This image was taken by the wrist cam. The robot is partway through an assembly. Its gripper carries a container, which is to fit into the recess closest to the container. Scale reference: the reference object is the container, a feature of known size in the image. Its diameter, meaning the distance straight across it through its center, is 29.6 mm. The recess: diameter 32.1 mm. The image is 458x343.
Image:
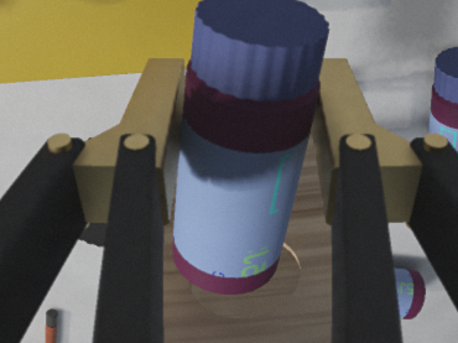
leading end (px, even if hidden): [225, 258]
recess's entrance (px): [244, 273]
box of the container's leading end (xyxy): [179, 225, 269, 293]
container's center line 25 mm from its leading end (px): [235, 192]
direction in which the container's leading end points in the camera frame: [-0.13, 0.86, 0.50]
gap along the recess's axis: 7 mm
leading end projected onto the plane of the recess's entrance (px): [228, 273]

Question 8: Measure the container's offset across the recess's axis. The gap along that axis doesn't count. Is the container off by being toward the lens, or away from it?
Away from the lens, 1 mm.

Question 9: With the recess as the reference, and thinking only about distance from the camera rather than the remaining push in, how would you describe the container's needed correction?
Closer to the camera

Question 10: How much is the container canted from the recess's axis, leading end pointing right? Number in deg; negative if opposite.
-14

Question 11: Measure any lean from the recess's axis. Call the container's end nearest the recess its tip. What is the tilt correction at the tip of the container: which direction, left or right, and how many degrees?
Right, 14°

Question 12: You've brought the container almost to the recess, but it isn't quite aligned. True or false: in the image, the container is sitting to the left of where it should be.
True

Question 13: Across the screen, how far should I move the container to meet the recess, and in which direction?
5 mm to the right
